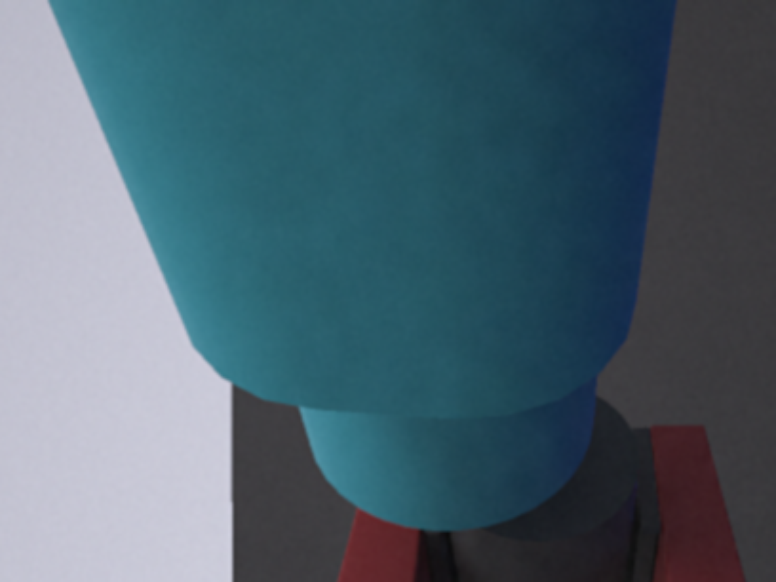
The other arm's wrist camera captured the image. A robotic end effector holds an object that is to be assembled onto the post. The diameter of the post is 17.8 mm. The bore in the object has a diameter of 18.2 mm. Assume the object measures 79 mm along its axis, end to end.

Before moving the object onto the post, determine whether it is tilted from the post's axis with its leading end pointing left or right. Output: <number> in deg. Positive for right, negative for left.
-2

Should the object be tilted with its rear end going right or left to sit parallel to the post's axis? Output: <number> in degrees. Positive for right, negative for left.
-2

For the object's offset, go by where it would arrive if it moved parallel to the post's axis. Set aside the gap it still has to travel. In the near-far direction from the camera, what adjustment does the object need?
Move it nearer the camera.

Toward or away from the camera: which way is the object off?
Away from the camera

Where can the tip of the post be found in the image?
(538, 457)

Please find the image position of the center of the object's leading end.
(452, 415)

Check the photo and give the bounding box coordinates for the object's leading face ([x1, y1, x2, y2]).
[309, 315, 592, 532]

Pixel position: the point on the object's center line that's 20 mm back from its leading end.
(432, 216)

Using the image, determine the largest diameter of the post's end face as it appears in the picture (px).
201

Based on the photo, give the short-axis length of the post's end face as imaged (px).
159

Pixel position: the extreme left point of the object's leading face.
(309, 424)

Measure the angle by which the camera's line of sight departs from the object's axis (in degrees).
41

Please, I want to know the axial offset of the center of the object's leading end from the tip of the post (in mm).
4.8

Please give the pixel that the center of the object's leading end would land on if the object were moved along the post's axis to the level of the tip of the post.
(457, 450)

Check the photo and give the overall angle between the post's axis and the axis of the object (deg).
2
